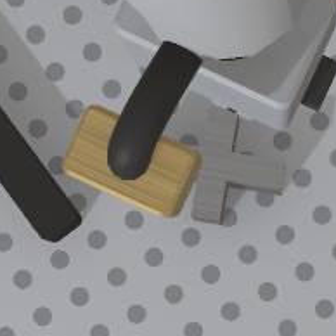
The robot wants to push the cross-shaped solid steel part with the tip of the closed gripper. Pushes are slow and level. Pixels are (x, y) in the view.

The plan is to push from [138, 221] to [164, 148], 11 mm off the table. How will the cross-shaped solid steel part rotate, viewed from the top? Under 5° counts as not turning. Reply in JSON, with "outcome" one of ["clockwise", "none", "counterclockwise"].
{"outcome": "clockwise"}
